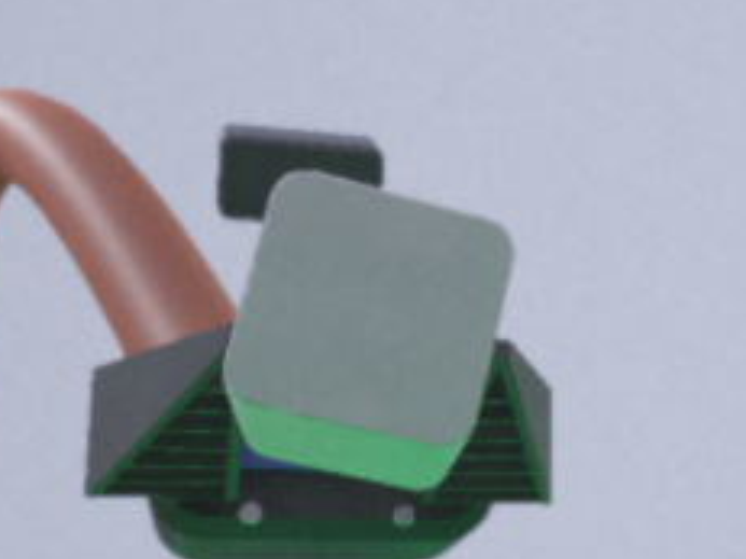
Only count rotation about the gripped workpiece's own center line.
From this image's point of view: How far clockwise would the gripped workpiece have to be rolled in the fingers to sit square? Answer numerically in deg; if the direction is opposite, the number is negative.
-12
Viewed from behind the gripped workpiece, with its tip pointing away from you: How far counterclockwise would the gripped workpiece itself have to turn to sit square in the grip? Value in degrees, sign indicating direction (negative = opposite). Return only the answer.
-12
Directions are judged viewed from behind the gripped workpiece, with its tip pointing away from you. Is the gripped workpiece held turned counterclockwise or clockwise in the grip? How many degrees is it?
counterclockwise, 12°
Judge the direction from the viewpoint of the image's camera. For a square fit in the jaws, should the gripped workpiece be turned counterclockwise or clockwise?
counterclockwise
